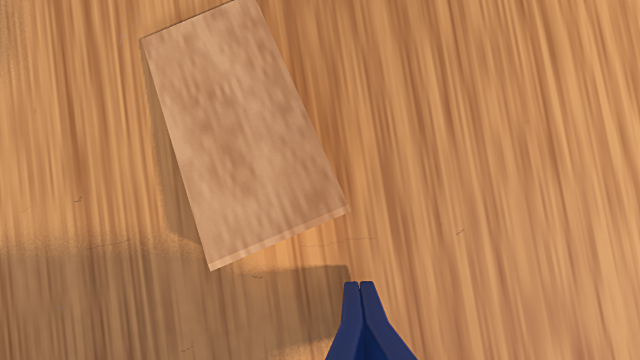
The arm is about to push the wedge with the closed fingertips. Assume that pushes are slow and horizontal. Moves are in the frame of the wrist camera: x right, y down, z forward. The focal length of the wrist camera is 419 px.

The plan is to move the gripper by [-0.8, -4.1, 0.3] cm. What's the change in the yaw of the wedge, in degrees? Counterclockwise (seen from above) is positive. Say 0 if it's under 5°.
19
